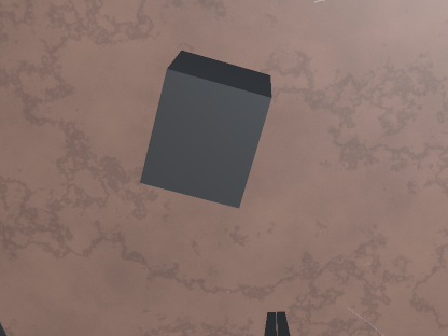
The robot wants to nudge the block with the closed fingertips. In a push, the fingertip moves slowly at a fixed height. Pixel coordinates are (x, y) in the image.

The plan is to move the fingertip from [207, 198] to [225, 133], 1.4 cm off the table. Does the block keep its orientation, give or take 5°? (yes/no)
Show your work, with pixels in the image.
In the image, it goes mostly up.
The center of mass is at [209, 125]. Projected to the push's height, it's at [211, 119].
The push's line passes right of the center of mass.
Pushing up, right of the center of mass, turns it counterclockwise.
Answer: no
